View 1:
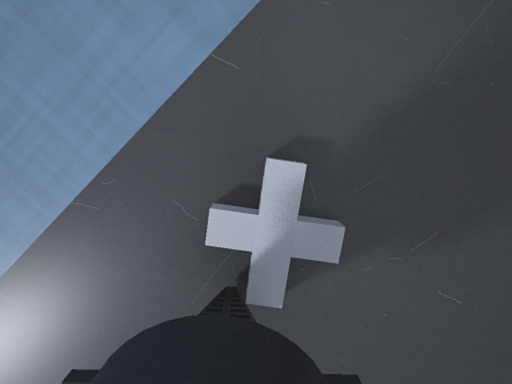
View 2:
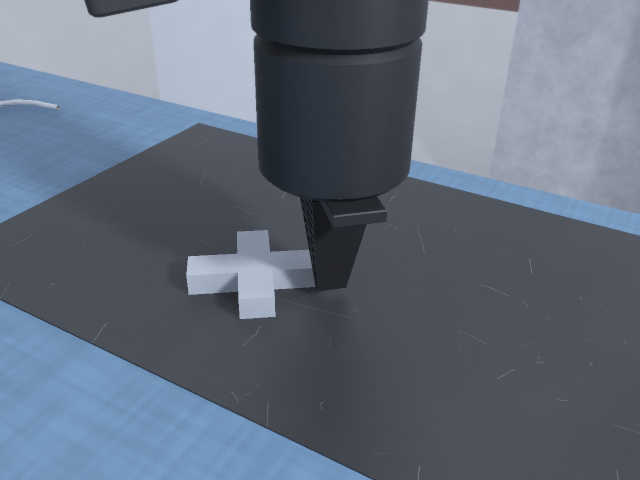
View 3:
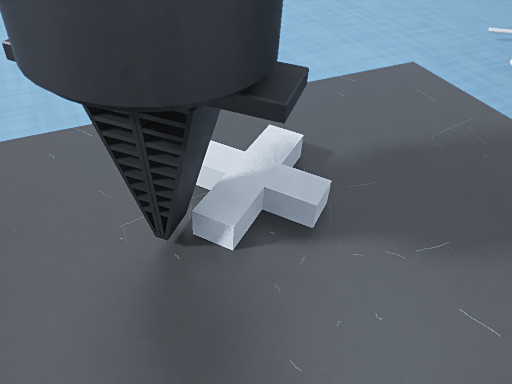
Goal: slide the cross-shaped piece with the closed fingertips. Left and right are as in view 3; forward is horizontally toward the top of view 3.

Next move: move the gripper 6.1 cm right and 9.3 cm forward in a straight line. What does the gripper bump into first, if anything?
The cross-shaped piece
